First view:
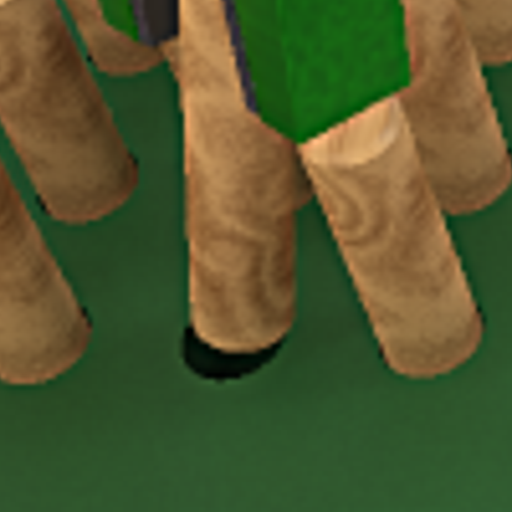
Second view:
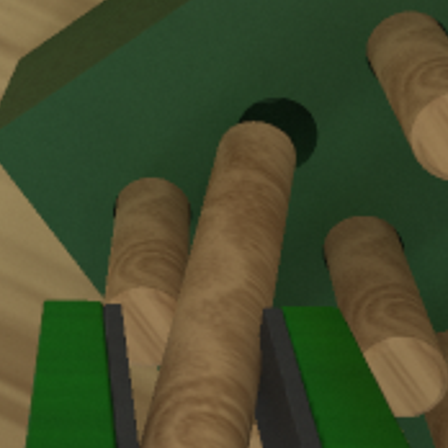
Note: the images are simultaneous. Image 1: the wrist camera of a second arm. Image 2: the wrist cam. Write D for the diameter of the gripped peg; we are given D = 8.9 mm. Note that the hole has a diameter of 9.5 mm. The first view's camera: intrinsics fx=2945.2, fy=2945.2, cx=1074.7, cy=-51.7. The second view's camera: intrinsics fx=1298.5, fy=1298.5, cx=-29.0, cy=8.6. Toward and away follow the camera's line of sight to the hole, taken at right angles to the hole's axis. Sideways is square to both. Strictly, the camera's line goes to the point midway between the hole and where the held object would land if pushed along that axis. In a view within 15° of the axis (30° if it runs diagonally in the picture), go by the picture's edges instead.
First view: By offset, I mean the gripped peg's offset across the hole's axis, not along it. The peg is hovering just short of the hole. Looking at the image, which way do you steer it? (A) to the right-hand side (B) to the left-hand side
B
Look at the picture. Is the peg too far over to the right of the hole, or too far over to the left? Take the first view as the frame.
right
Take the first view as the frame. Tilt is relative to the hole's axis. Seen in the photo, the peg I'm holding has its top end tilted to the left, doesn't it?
No
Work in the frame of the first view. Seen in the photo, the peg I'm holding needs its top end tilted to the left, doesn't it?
Yes
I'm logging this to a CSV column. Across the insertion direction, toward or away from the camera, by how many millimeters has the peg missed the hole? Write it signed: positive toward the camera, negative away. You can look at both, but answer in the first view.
2.0
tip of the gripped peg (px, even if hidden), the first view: [243, 317]
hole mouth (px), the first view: [233, 336]
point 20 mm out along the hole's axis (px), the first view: [167, 199]
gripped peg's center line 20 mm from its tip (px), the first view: [240, 167]
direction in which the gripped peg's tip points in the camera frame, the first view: [-0.18, 0.72, 0.68]
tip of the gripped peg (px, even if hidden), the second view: [257, 151]
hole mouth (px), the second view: [276, 135]
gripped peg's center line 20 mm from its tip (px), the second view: [235, 252]
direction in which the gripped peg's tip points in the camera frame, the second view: [0.30, -0.43, 0.85]
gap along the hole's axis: 4.1 mm
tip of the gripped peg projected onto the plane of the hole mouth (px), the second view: [255, 139]
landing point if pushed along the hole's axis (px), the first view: [256, 344]
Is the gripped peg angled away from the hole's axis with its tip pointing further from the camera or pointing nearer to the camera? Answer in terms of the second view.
nearer
